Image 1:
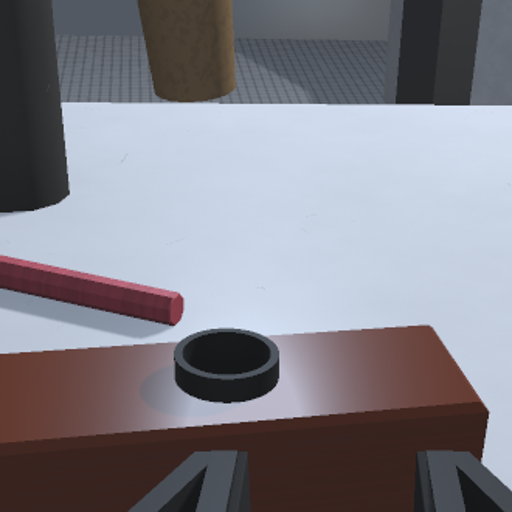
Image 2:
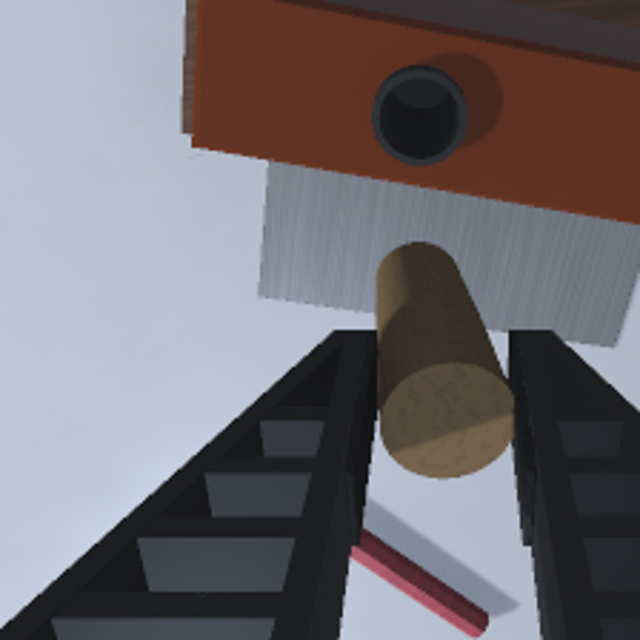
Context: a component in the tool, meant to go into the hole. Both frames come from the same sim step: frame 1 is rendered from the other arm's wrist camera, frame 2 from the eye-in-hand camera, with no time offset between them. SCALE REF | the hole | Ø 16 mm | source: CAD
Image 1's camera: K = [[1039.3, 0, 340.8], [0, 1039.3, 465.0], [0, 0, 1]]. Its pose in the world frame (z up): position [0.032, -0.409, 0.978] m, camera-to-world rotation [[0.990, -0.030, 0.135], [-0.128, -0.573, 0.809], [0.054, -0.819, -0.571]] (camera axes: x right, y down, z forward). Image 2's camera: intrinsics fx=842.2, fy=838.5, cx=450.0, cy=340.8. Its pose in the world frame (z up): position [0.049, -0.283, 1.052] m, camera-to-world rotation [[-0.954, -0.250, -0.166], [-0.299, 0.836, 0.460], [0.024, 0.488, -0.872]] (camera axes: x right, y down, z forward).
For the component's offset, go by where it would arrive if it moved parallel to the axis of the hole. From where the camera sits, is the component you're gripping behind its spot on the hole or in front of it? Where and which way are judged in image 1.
Behind
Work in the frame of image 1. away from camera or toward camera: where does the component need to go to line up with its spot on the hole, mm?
toward camera, 15 mm
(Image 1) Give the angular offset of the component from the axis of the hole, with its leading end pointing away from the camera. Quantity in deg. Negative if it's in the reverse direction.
3
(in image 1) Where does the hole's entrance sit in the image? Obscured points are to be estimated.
[226, 352]
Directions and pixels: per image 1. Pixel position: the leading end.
[195, 88]
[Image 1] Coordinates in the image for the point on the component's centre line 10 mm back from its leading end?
[187, 26]
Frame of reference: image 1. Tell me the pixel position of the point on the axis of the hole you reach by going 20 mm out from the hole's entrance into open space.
[225, 248]
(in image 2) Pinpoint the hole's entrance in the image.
[419, 119]
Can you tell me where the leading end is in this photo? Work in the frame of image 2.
[417, 281]
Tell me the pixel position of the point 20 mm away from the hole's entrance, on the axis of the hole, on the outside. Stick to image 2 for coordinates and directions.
[418, 148]
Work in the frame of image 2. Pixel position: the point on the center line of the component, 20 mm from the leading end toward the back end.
[430, 339]
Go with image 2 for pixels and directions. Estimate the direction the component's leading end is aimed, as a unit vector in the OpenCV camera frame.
[-0.12, -0.47, 0.87]
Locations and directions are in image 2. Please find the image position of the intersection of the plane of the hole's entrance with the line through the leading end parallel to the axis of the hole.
[419, 193]
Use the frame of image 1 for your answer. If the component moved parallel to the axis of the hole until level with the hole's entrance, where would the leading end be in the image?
[201, 315]
